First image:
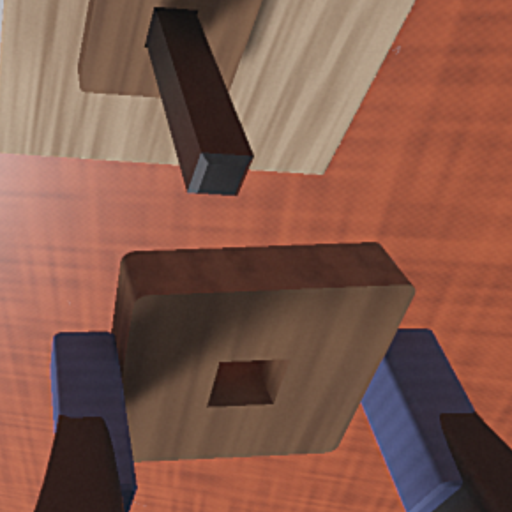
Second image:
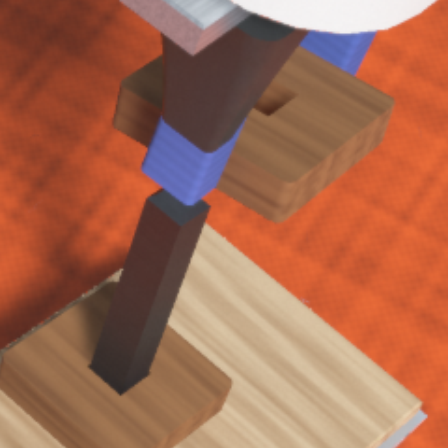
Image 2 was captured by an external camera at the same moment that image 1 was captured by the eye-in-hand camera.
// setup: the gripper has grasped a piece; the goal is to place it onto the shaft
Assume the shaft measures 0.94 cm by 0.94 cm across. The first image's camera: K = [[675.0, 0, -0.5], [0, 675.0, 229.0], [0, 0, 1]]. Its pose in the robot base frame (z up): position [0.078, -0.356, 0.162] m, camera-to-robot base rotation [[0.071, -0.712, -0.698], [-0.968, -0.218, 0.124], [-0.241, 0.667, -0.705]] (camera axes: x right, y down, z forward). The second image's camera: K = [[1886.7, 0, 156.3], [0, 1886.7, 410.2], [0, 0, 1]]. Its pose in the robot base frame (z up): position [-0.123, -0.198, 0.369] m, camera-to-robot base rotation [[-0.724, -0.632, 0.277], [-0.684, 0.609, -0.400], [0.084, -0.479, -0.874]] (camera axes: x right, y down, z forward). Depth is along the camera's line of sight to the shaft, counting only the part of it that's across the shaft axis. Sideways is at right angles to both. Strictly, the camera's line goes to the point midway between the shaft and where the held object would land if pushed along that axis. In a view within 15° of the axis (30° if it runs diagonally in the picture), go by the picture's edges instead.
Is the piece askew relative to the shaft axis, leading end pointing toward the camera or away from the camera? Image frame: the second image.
toward
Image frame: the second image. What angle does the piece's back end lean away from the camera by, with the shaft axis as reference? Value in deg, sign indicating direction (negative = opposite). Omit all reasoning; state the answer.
6
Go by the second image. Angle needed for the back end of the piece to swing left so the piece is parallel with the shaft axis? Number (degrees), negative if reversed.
-5
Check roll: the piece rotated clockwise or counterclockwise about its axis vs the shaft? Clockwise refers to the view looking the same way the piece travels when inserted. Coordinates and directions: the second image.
counterclockwise
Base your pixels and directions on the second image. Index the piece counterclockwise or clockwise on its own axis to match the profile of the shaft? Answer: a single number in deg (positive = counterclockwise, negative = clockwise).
-5
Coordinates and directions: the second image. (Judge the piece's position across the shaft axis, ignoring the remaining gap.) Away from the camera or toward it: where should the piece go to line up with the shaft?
Away from it
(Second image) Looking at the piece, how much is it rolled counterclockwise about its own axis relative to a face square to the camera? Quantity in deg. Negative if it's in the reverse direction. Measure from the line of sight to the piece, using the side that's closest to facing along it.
-25
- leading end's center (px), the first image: (227, 337)
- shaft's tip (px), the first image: (221, 179)
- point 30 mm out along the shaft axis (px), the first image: (266, 312)
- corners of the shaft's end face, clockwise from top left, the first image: (208, 163), (246, 166), (234, 195), (197, 193)
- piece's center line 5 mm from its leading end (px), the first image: (237, 361)
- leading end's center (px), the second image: (249, 133)
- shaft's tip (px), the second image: (180, 197)
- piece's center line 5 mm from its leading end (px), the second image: (255, 111)
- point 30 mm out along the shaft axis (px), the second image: (220, 86)
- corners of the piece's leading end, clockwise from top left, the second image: (107, 125), (222, 48), (385, 140), (278, 227)
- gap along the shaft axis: 2.7 cm
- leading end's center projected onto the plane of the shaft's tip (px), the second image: (211, 232)
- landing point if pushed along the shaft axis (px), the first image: (195, 219)
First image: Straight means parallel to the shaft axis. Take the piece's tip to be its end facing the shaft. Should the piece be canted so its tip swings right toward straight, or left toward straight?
Right
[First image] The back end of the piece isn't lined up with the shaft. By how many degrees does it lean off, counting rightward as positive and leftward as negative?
+6°
